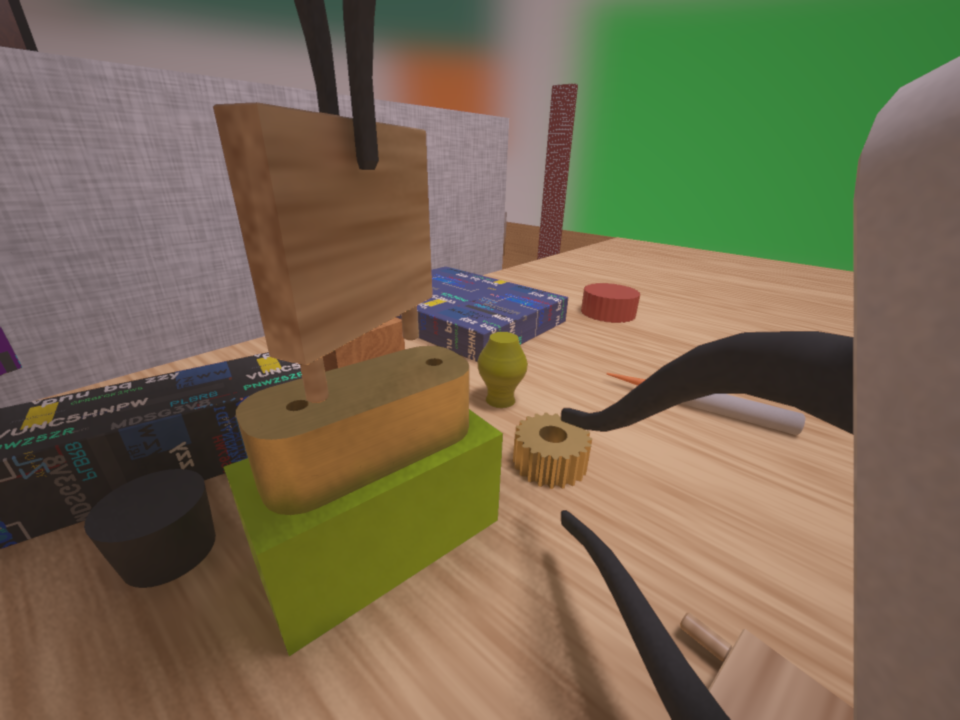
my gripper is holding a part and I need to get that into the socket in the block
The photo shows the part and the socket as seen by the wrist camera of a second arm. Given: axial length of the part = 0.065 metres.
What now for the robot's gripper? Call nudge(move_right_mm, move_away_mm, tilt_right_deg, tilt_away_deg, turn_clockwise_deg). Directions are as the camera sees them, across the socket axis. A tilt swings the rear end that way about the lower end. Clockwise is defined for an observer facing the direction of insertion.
nudge(-0.2, -0.1, 0, -1, 28)
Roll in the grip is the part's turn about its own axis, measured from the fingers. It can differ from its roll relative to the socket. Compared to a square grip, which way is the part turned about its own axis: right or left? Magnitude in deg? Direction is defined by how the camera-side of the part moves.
right, 28°
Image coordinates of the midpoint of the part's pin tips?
(371, 363)
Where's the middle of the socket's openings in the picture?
(372, 381)
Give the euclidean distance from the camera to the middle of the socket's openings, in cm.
13.3 cm
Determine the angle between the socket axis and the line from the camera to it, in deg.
61°
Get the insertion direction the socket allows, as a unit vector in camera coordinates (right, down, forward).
[-0.03, 0.90, 0.44]
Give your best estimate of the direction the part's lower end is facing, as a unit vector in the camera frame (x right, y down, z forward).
[-0.02, 0.90, 0.43]
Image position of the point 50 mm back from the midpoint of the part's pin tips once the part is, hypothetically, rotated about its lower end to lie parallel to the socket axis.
(353, 186)
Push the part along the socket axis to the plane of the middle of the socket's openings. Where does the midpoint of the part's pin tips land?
(373, 381)
